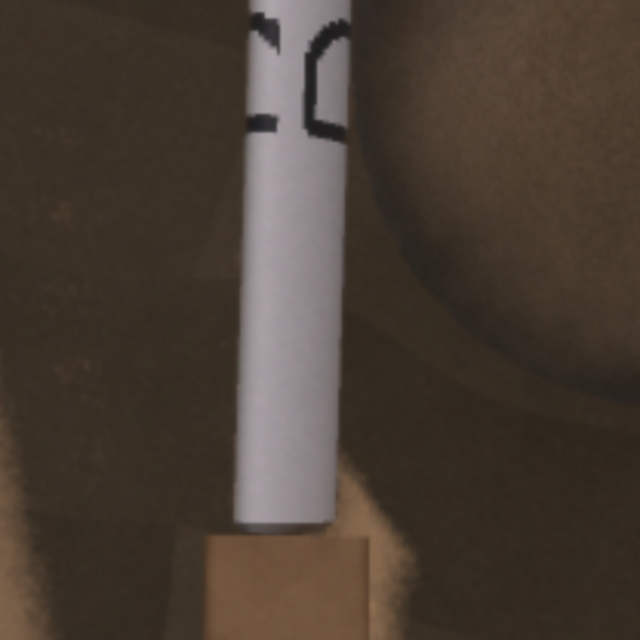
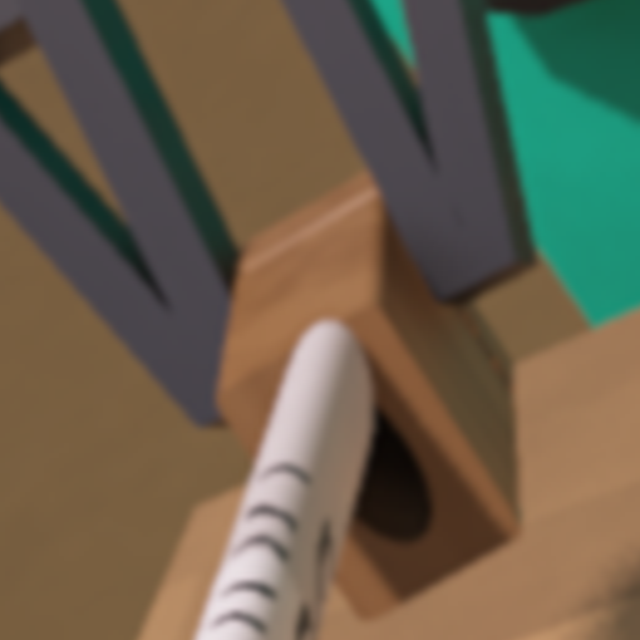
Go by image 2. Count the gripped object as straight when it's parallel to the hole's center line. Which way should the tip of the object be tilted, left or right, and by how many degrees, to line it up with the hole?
Left, 4 degrees

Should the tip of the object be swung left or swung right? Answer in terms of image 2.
It should be swung left.

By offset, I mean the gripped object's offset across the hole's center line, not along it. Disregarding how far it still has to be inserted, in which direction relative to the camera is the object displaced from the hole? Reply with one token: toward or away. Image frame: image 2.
toward

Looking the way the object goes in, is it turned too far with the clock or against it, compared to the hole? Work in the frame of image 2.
With it

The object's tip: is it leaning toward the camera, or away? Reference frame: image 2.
away

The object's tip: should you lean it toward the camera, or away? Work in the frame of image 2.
toward

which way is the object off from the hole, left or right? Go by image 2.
left

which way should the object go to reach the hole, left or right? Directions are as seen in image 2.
right
